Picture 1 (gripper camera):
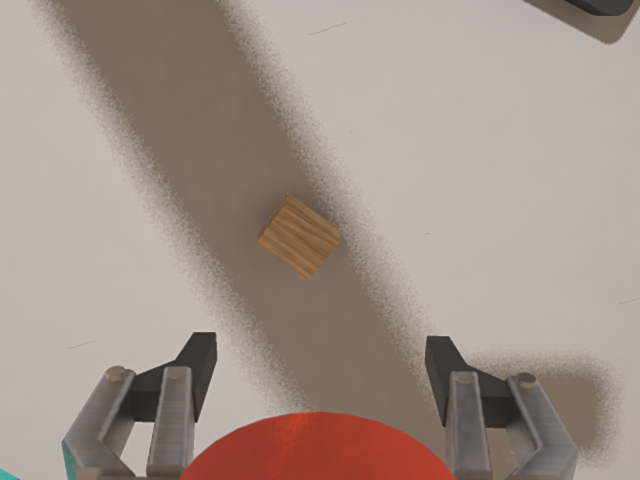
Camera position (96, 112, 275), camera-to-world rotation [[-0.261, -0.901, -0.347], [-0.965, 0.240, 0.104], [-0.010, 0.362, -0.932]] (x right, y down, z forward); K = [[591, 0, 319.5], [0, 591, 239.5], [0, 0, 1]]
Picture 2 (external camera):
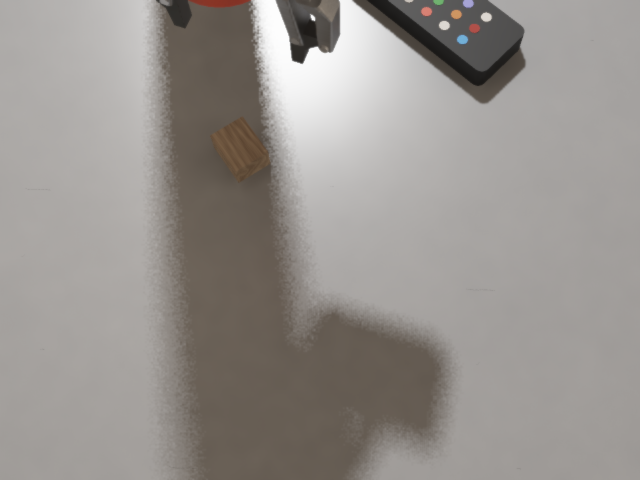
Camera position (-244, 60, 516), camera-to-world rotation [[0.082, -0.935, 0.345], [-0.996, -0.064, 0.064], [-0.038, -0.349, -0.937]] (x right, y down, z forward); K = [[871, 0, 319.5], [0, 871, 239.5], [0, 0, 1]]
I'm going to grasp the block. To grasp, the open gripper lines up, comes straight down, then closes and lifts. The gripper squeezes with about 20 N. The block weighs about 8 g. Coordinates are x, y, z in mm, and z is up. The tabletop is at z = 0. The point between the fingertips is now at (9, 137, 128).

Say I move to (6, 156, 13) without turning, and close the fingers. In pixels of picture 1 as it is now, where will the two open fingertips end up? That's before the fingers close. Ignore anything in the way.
(223, 233) and (349, 235)

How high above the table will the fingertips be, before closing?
13 mm

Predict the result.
It's held firmly, and lifts cleanly.
